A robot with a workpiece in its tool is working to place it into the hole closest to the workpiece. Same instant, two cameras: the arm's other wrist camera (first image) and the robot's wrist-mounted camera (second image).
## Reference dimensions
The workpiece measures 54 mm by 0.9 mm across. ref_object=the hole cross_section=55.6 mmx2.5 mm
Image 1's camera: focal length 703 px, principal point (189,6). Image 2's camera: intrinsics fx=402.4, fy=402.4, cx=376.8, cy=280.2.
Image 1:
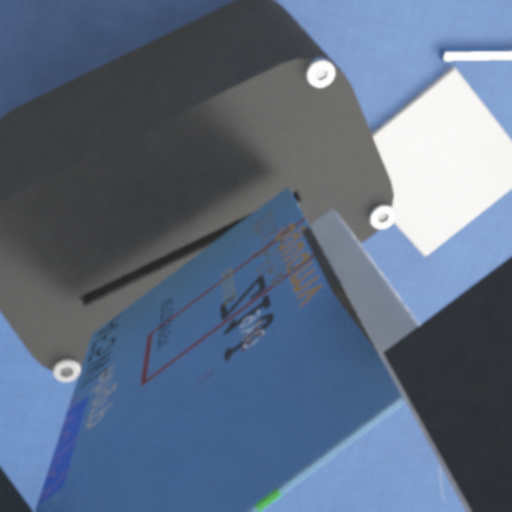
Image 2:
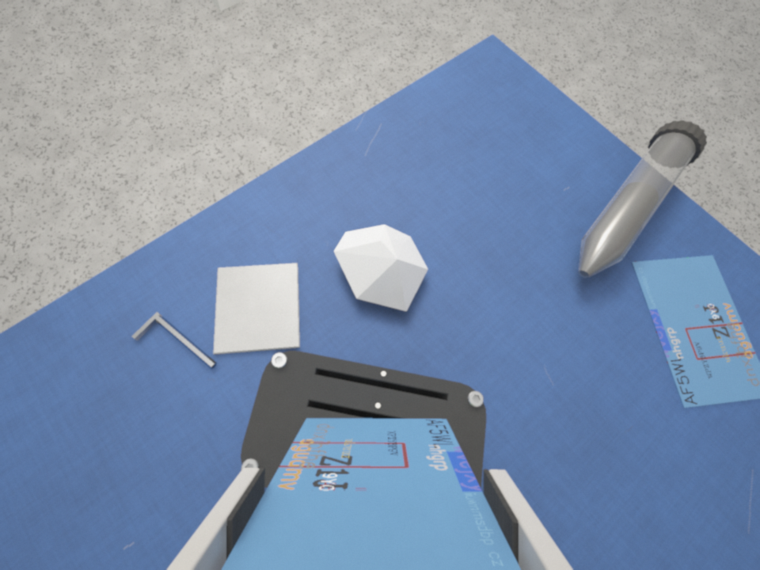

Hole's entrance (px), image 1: (190,249)
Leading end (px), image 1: (191,261)
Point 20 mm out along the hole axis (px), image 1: (204,310)
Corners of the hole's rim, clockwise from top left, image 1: (78,298), (296,191), (300,200), (84,305)
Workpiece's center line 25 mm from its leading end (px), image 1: (190,308)
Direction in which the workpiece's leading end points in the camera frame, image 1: [0.01, 0.01, 1.00]
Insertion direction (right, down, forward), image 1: [-0.14, -0.30, 0.94]
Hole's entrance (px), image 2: (375,416)
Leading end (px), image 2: (376,419)
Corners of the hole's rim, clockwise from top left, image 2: (308,400), (444,427), (443,433), (307,406)
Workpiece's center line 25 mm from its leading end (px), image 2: (375,445)
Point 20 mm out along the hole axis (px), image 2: (378,414)
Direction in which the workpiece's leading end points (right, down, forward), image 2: [0.01, 0.01, 1.00]
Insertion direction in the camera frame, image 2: [-0.06, 0.35, 0.93]
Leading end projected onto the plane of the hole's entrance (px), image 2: (375,420)
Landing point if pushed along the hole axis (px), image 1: (187,245)

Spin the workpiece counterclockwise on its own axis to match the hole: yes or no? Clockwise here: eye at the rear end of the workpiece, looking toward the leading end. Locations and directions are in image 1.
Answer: No

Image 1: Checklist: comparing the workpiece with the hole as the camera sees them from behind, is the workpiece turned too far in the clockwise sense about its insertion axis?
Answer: No

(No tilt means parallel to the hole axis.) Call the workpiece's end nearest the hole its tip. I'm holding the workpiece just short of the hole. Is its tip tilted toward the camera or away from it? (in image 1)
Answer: Away from the camera.

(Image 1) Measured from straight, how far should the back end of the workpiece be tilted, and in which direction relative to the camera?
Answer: 19.7°, away from the camera

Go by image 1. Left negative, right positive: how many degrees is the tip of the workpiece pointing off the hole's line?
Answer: 4.7°

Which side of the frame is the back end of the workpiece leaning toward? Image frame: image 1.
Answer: Left

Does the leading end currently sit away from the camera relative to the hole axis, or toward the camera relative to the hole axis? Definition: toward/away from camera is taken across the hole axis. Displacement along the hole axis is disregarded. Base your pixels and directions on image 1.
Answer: Toward

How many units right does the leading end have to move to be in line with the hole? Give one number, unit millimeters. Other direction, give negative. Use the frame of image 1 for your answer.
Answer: 0.4

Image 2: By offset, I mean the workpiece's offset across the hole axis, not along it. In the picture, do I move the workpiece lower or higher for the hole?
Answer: Move it higher in the picture.

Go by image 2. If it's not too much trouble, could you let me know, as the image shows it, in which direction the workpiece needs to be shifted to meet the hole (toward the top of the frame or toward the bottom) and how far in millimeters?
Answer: Toward the top of the frame, 1.2 mm
